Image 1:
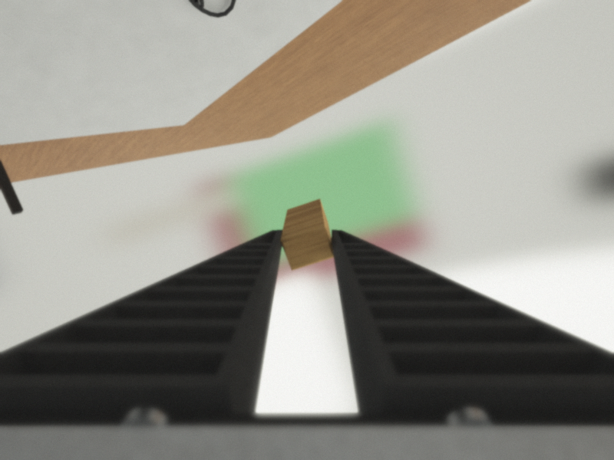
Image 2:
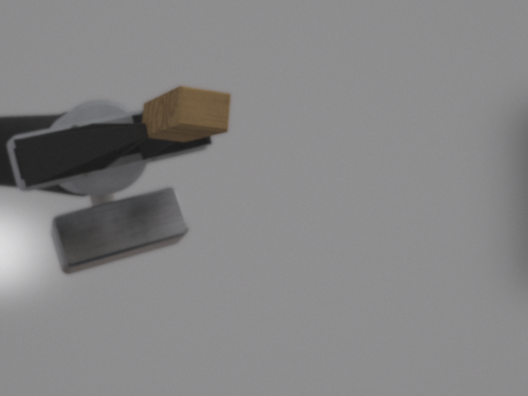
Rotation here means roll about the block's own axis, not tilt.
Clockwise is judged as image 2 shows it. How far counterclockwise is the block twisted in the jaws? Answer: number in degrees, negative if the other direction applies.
-19
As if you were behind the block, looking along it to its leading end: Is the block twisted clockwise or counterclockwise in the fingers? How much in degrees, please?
counterclockwise, 19°
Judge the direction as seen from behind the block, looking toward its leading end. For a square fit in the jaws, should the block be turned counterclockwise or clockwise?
clockwise
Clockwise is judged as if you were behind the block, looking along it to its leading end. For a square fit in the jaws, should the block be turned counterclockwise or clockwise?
clockwise
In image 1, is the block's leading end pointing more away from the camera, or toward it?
away
